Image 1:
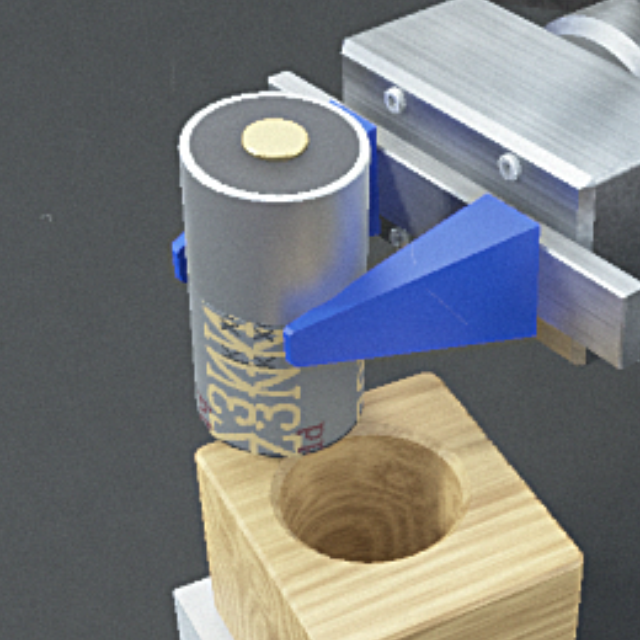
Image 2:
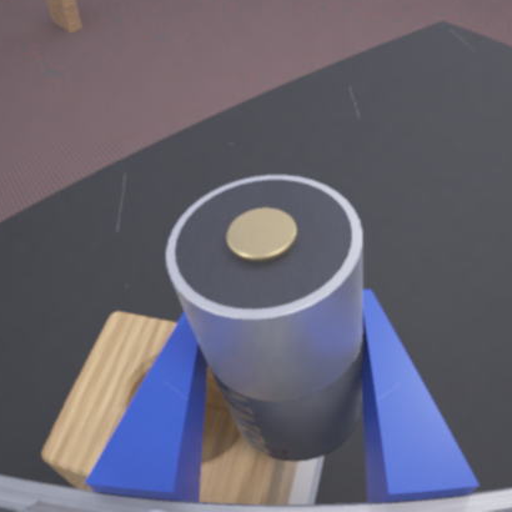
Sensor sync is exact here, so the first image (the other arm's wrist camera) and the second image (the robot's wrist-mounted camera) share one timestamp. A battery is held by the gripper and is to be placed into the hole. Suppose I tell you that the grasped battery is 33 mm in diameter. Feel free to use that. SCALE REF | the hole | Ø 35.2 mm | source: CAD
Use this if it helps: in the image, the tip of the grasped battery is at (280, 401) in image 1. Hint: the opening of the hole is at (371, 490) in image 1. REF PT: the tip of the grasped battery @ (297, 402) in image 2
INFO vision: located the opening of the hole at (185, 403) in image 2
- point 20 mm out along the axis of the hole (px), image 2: (167, 364)
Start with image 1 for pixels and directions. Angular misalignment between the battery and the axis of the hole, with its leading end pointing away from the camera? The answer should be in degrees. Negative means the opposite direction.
1
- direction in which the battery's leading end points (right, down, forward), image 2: [0.10, 0.73, 0.67]
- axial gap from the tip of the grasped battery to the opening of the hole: 2 mm
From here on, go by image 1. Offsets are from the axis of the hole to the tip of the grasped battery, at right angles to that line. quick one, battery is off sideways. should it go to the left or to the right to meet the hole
to the right
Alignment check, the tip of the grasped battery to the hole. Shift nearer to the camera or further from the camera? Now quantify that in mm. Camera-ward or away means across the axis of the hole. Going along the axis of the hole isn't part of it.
nearer, 25 mm
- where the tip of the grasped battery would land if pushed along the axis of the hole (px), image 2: (297, 406)
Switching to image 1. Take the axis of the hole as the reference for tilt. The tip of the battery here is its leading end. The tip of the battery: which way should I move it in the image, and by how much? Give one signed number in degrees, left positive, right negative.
-2°
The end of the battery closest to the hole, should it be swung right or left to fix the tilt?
It should be swung right.
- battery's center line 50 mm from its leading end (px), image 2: (270, 278)
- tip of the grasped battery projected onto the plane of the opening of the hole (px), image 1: (281, 408)
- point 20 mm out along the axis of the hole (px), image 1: (369, 412)
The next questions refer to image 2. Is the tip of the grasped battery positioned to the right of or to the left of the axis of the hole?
right
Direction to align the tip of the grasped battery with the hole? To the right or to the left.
left
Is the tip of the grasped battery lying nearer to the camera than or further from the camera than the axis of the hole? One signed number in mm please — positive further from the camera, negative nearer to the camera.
-10
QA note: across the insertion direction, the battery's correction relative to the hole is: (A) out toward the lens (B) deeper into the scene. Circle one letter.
B
